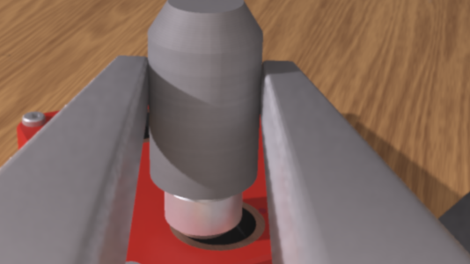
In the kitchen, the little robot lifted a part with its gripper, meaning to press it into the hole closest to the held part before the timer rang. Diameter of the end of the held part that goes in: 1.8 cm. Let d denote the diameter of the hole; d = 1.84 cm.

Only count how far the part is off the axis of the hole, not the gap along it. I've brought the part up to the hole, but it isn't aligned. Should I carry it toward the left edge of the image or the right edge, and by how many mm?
The right edge, 3.3 mm

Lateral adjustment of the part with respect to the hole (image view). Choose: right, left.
Right

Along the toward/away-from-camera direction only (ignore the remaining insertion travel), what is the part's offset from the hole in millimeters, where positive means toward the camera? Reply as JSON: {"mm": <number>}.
{"mm": 0.8}
